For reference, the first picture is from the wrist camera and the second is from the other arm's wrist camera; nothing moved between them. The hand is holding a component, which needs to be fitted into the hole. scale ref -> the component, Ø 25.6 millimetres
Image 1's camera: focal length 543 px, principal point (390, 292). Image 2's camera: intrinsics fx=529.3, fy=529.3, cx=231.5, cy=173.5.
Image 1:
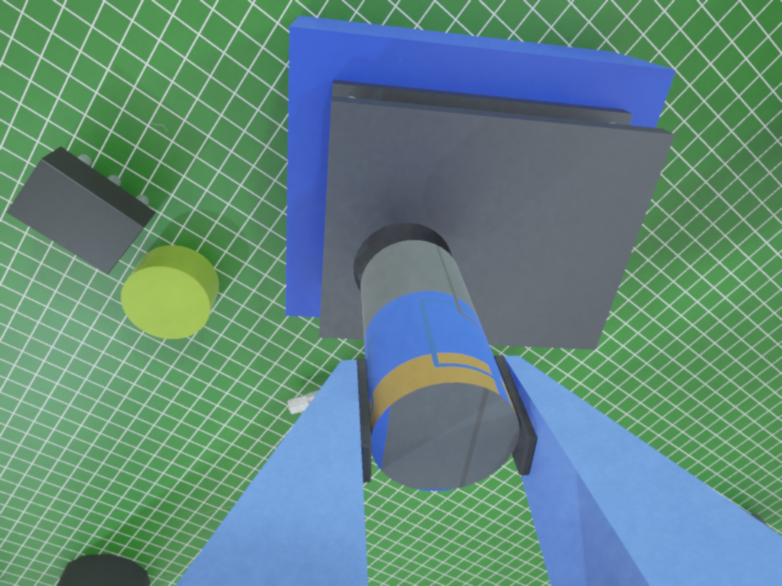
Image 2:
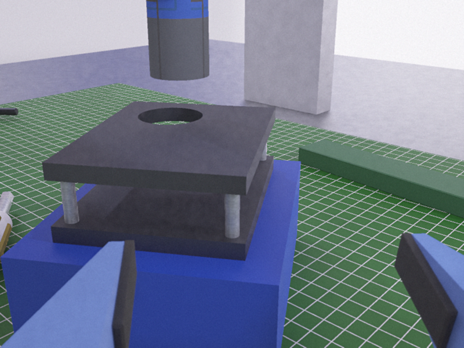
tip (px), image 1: (411, 285)
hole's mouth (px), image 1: (403, 268)
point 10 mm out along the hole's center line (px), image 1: (407, 286)
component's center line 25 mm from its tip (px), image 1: (423, 343)
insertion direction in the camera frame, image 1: [-0.08, -0.51, 0.86]
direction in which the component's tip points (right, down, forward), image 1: [-0.08, -0.51, 0.86]
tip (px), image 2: (179, 74)
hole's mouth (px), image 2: (170, 115)
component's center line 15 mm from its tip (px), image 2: (178, 39)
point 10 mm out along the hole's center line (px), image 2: (169, 93)
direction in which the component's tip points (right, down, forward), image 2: [0.00, 0.93, 0.36]
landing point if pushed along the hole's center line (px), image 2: (181, 115)
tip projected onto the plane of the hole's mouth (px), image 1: (403, 253)
